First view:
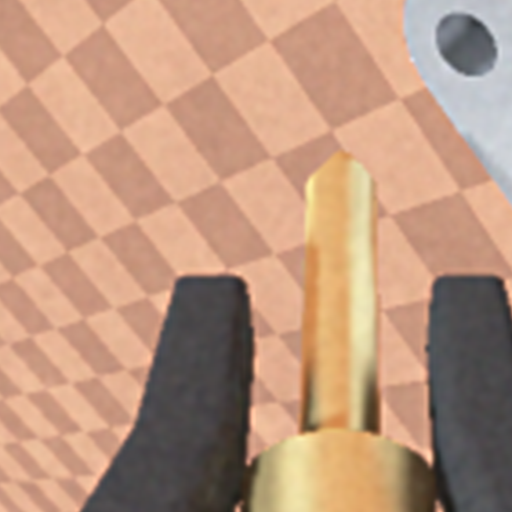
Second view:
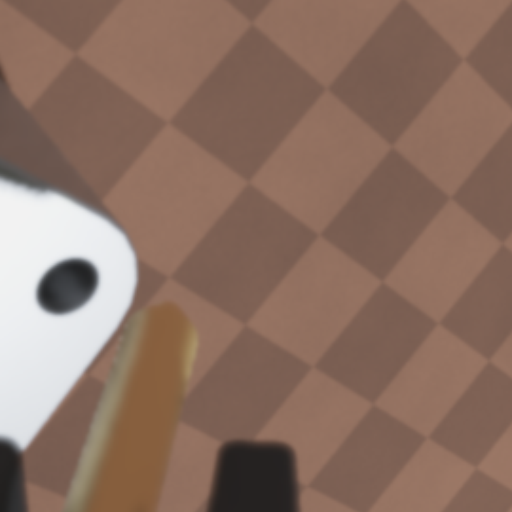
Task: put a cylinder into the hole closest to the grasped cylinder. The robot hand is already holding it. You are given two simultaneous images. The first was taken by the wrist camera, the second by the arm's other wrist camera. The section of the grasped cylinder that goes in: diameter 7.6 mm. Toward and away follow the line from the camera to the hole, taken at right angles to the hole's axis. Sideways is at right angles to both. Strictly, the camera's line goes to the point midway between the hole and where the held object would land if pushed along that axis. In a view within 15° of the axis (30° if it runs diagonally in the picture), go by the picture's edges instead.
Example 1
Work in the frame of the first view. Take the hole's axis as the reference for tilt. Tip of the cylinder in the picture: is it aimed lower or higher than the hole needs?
higher
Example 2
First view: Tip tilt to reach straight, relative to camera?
18° toward the camera.
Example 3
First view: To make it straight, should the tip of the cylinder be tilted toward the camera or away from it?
The tip should be tilted 18° toward the camera.
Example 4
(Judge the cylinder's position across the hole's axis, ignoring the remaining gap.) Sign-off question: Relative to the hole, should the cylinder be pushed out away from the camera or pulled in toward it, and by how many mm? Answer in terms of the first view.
In toward the camera, 8 mm
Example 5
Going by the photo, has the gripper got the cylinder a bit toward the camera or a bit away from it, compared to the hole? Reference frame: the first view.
A bit away from the camera, 8 mm.
